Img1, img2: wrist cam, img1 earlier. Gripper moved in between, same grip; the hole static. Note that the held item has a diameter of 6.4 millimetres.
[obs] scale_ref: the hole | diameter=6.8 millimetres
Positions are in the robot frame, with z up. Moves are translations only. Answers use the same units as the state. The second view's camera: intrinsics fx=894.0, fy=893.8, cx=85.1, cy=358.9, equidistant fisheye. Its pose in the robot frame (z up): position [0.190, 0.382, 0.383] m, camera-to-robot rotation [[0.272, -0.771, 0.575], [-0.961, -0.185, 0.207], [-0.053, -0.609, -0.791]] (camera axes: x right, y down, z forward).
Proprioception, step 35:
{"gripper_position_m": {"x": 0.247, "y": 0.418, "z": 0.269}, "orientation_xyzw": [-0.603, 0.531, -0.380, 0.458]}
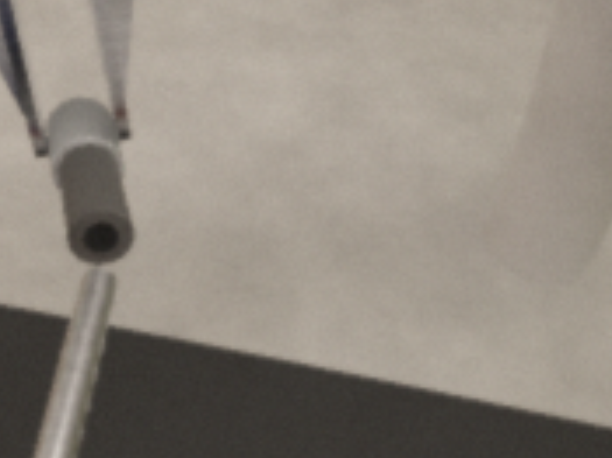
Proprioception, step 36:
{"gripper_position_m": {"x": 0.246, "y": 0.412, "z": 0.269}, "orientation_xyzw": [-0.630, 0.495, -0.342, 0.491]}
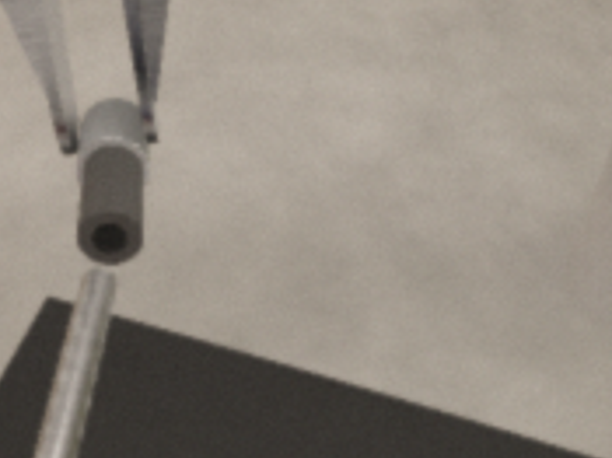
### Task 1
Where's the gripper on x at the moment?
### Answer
0.246 m
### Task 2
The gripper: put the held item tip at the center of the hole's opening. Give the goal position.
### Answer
{"x": 0.258, "y": 0.413, "z": 0.268}
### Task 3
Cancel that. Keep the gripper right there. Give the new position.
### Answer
{"x": 0.246, "y": 0.412, "z": 0.269}
